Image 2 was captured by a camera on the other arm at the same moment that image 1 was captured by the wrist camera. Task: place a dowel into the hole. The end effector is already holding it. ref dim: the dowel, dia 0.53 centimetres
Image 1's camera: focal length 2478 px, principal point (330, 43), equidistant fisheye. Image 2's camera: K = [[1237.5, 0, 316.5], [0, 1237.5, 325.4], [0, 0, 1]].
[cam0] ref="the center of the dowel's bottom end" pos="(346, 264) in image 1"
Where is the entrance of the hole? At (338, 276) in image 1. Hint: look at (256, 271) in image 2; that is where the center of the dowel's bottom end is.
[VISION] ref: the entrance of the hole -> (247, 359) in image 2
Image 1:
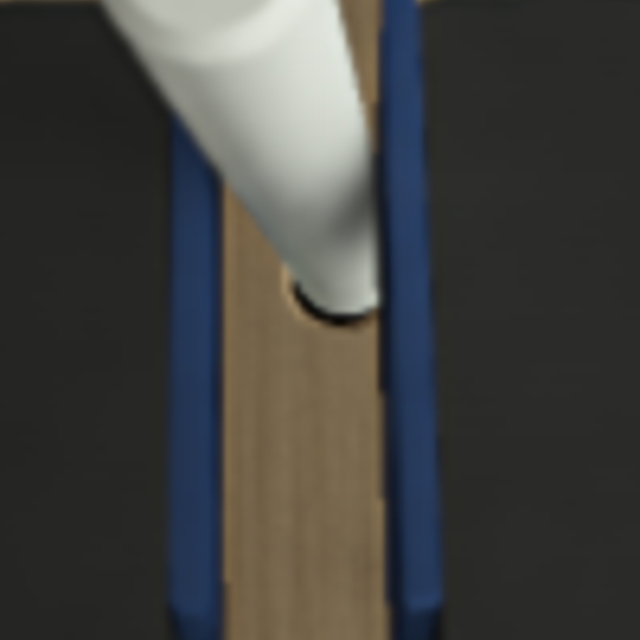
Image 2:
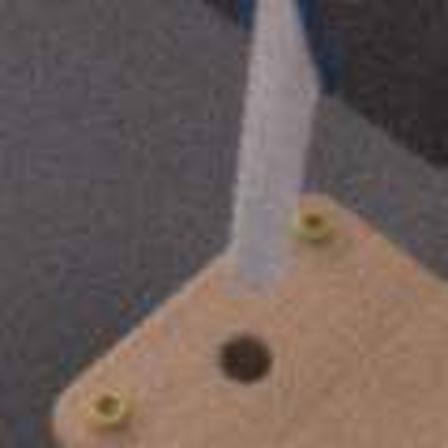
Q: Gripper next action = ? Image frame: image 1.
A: Swing the dowel's back end 4 degrees right, pivoting on its lower end. Shift the dowel 0.9 mm up in the image. Then push it straight in.
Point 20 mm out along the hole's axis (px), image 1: (344, 238)
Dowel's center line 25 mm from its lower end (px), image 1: (319, 204)
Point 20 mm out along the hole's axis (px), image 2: (252, 256)
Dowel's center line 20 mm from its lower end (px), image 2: (274, 148)
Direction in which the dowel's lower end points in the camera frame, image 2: [-0.12, 0.47, 0.87]
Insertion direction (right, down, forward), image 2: [-0.07, 0.51, 0.86]
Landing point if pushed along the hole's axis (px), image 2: (252, 353)
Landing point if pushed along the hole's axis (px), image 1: (341, 292)
